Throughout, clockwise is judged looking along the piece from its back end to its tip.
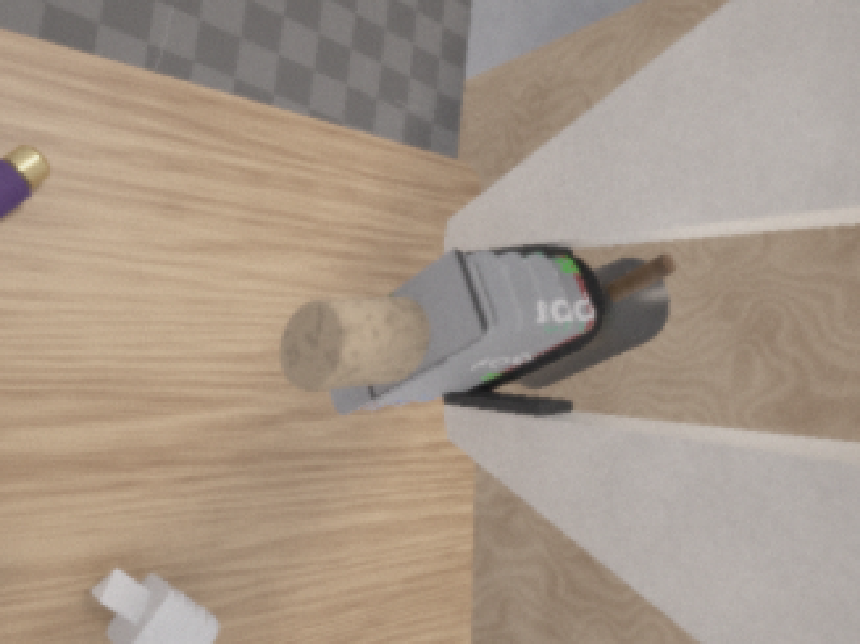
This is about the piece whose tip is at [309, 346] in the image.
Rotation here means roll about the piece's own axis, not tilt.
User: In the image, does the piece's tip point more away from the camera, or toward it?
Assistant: toward

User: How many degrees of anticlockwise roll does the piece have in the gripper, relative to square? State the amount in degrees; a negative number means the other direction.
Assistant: -24

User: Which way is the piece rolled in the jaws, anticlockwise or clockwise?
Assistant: clockwise
